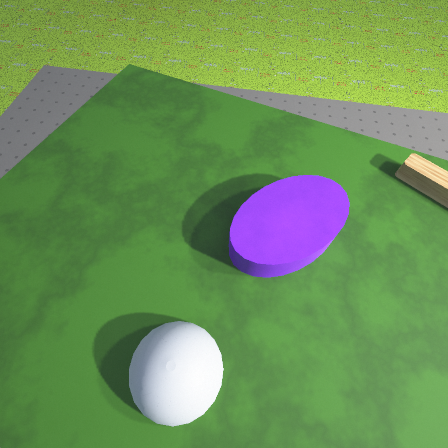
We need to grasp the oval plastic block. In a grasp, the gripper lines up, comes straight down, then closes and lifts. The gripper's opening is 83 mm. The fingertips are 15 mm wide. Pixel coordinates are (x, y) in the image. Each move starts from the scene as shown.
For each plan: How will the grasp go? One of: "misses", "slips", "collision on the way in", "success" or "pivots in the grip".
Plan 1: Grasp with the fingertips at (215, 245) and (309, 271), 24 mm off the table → slips
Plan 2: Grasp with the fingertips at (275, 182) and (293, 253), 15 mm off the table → collision on the way in
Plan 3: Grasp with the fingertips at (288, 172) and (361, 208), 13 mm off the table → slips
